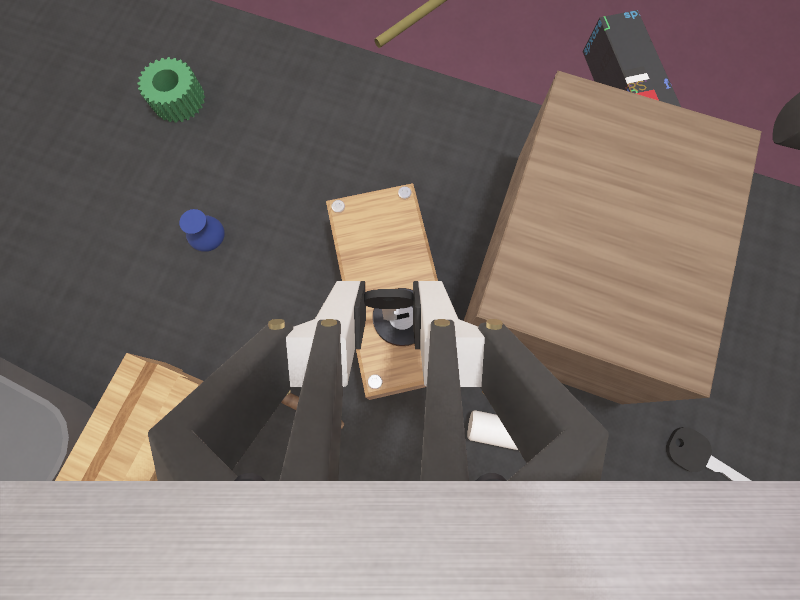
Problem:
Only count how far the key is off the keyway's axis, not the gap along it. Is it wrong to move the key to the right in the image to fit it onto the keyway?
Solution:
No
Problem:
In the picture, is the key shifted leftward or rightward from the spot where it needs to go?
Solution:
It's shifted leftward.
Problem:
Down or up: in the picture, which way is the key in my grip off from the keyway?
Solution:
down
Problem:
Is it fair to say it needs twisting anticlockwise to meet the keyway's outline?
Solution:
Yes
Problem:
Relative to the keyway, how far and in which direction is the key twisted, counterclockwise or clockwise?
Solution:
It's twisted 12.7° clockwise.
